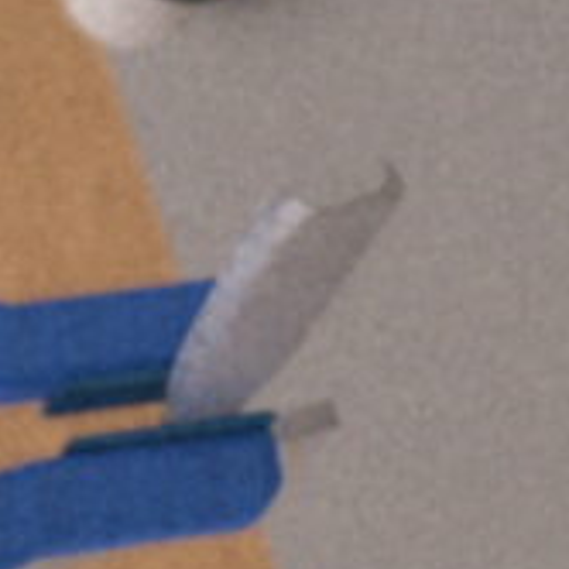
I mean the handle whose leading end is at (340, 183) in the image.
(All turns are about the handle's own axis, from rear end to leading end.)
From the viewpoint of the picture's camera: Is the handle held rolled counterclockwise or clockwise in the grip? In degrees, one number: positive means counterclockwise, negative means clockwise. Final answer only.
10

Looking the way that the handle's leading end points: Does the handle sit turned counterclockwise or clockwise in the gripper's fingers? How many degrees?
clockwise, 10°

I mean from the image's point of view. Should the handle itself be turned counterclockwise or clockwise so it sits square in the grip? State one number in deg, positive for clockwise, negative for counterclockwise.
10

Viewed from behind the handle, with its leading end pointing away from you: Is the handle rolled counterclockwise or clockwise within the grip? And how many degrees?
clockwise, 10°
